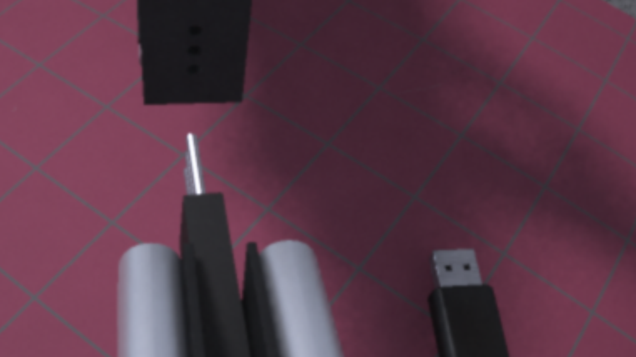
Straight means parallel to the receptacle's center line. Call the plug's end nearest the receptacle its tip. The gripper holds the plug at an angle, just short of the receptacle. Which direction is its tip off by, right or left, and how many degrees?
Left, 4.1 degrees
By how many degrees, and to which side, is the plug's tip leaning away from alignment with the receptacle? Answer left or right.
4.1 degrees, left
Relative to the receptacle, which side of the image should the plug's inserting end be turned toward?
Right
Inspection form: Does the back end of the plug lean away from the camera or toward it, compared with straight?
The back end leans 2.9° away from the camera.
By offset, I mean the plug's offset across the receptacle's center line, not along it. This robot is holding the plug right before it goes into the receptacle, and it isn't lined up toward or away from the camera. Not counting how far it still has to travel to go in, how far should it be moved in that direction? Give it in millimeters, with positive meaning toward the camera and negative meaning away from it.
+6 mm
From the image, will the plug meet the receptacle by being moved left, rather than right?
No
